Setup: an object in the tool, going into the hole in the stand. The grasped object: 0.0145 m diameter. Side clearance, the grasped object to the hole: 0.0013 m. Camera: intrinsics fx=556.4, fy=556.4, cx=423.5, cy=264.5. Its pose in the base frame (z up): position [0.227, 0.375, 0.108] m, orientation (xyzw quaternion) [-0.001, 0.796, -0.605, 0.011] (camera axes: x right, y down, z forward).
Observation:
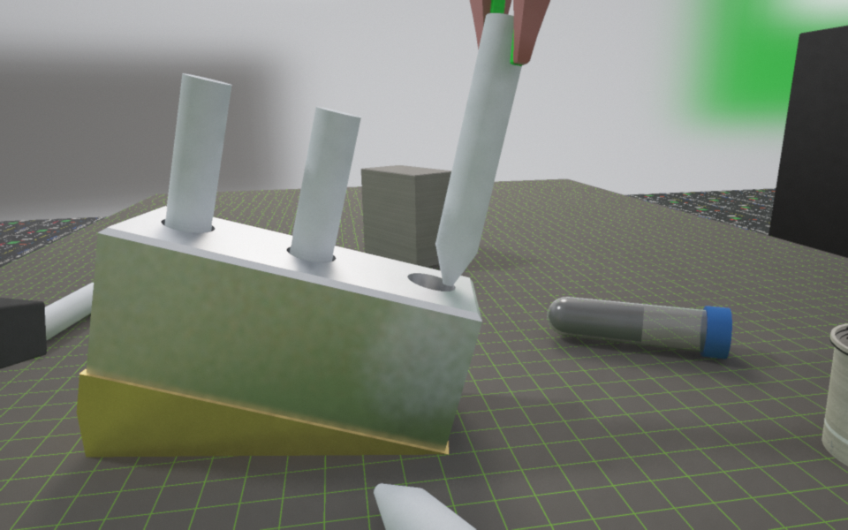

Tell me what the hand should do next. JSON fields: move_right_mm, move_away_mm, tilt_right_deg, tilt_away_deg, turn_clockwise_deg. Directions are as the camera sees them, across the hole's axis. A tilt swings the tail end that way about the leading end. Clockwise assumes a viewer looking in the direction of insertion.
{"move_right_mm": -5.7, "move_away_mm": -1.5, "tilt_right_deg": 2, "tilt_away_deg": -2, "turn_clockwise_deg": 0}

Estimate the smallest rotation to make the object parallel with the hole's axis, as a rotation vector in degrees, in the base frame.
[-2, -2, -1]

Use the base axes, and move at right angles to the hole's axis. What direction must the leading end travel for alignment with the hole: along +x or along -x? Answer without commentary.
+x

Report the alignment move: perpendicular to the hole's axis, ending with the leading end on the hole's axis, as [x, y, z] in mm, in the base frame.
[5.7, 1.0, 1.5]

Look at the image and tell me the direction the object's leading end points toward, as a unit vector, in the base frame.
[0.22, 0.04, -0.97]

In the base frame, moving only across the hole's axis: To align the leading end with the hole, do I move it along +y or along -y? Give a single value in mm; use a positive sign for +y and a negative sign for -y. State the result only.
1.0

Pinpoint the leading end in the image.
(448, 284)

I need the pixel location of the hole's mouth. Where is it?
(431, 281)

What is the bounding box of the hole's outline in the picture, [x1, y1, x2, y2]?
[407, 272, 455, 291]

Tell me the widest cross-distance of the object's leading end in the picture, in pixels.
10 px

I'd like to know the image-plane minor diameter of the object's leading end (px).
3 px

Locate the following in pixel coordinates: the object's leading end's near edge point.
(447, 285)

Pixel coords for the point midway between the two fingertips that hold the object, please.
(503, 70)

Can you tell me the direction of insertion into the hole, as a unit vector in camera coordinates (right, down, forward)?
[-0.23, 0.94, 0.26]

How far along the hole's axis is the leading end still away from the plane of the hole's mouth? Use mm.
0.2 mm

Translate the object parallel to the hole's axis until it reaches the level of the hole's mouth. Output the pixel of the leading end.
(447, 284)

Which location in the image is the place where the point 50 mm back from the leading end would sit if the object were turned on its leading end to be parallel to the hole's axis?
(486, 140)
